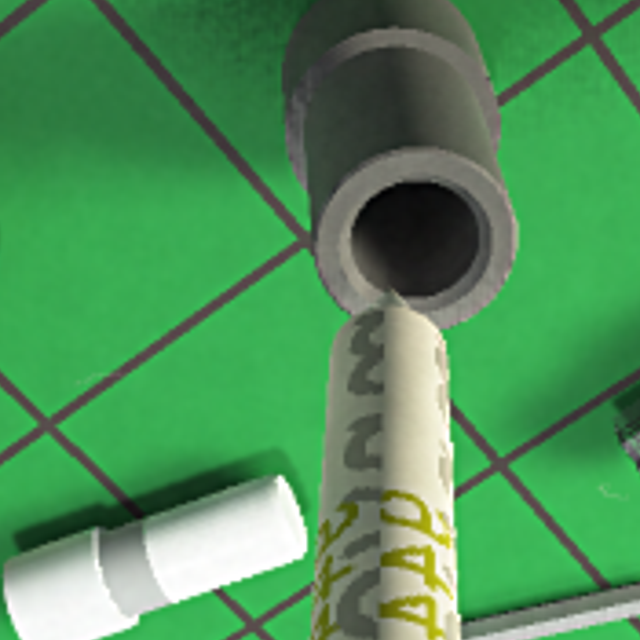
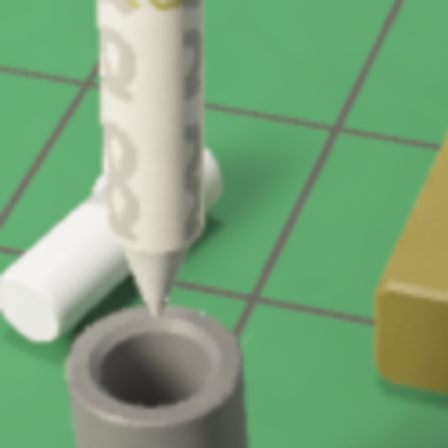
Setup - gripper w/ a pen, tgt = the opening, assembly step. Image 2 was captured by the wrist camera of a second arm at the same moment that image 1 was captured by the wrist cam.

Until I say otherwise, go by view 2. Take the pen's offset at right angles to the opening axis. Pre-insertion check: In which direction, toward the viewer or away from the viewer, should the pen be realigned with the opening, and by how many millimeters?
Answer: Toward the viewer, 4.3 mm
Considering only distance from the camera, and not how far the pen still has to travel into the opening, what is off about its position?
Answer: It is too far from the camera
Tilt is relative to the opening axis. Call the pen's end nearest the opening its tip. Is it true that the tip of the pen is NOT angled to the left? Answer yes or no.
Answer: no
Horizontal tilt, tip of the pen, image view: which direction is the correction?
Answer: Right
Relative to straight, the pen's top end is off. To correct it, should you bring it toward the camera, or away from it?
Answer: toward
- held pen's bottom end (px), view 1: [389, 292]
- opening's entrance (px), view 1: [415, 245]
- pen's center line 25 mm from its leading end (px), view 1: [387, 427]
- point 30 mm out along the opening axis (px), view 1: [446, 400]
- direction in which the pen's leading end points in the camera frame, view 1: [0.00, -0.53, 0.85]
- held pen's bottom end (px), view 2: [156, 314]
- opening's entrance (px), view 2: [154, 361]
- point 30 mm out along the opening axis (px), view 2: [131, 149]
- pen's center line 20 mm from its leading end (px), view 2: [154, 168]
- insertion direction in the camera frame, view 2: [-0.01, 0.67, 0.74]
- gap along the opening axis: 3.4 mm
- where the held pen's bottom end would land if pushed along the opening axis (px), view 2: [159, 335]
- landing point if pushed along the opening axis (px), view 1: [387, 277]
